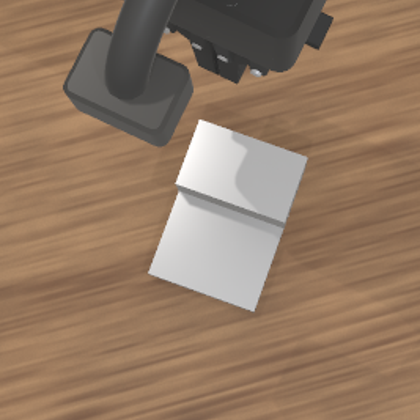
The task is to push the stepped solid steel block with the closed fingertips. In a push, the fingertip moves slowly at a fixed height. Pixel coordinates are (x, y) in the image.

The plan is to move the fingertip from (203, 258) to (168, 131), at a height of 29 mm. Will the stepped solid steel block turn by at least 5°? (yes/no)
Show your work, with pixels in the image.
In the image, it goes mostly up.
The center of mass is at (235, 196). Projected to the push's height, it's at (234, 192).
The push's line passes left of the center of mass.
Pushing up, left of the center of mass, turns it clockwise.
Answer: yes
